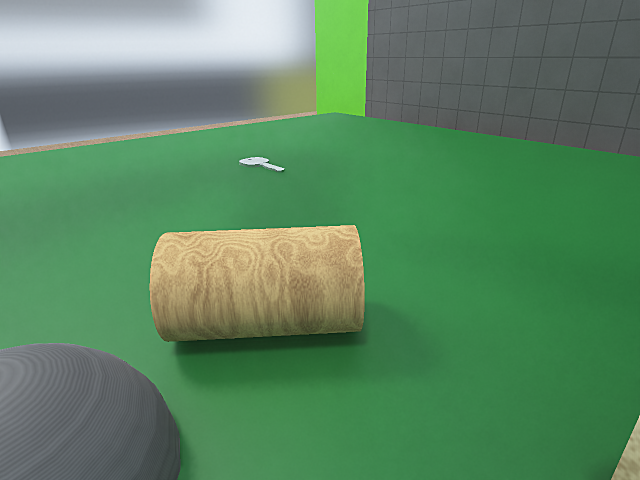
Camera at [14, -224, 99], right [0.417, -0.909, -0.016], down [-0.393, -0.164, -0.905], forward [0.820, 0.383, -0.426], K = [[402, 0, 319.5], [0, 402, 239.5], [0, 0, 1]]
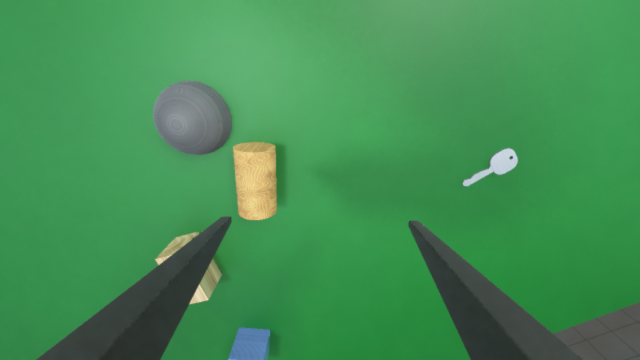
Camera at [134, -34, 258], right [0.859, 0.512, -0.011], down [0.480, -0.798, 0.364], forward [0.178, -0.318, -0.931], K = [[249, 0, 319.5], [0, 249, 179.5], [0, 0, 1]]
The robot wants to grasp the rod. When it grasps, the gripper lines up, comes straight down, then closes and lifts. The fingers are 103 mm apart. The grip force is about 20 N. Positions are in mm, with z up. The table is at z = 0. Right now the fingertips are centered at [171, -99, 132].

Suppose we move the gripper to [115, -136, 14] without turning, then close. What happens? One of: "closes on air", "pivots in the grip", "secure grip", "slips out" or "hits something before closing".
secure grip

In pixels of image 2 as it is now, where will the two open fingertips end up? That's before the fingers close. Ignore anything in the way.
[206, 162] and [306, 164]

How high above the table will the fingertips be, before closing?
14 mm

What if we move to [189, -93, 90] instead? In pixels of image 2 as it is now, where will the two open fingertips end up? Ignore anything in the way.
[276, 194] and [415, 197]

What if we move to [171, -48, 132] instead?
[271, 145] and [470, 149]

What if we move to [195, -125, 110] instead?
[258, 245] and [403, 248]

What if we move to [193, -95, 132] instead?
[269, 230] and [443, 233]
